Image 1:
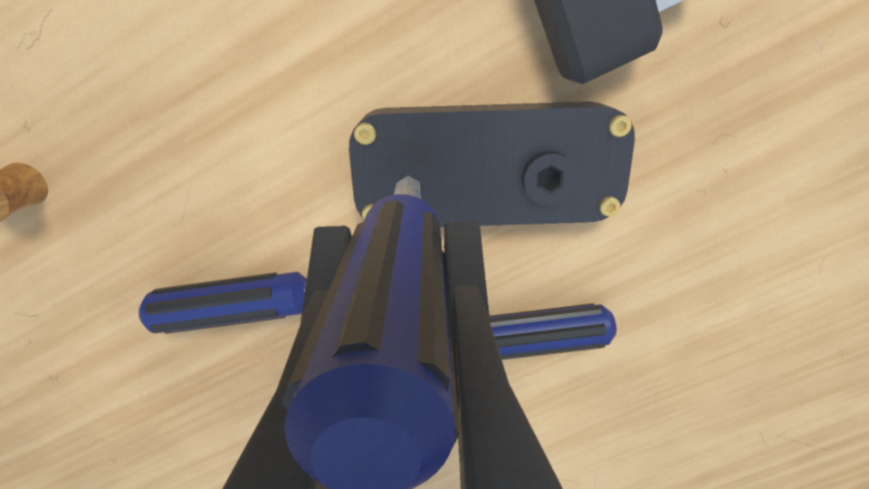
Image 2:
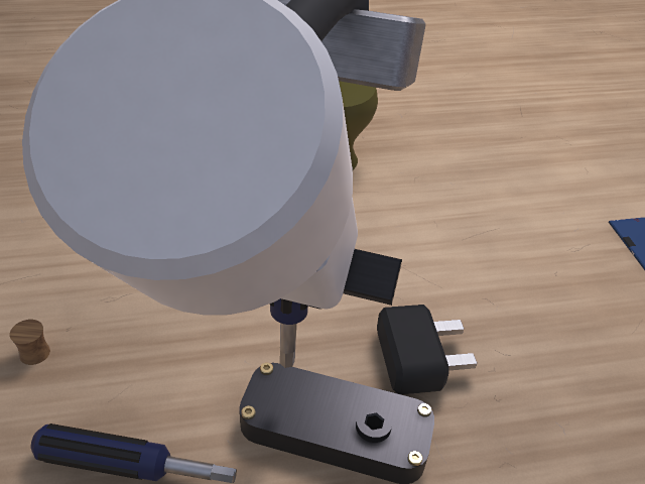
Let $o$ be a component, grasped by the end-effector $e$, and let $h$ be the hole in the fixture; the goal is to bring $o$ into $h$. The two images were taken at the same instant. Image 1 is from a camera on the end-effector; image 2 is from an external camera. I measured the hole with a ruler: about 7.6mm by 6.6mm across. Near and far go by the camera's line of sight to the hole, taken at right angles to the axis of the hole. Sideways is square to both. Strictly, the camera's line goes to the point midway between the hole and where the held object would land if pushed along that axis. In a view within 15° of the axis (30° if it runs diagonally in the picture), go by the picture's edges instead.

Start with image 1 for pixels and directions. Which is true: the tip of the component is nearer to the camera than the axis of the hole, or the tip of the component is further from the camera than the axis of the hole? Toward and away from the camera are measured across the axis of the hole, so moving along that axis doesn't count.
nearer
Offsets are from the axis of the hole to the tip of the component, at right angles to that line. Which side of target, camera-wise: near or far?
Near.
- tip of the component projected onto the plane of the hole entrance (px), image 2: (286, 388)
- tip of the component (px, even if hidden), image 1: (408, 188)
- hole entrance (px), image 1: (550, 180)
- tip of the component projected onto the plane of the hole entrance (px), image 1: (410, 169)
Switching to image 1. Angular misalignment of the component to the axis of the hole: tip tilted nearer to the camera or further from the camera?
further
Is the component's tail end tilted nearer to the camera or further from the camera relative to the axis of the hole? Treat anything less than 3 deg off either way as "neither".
neither
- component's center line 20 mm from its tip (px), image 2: (288, 332)
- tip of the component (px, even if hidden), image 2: (287, 362)
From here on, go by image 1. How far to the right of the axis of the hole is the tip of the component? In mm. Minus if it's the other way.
-37.4
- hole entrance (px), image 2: (374, 421)
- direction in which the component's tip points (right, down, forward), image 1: [-0.02, -0.37, 0.93]
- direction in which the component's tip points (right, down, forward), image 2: [-0.05, 0.75, 0.66]
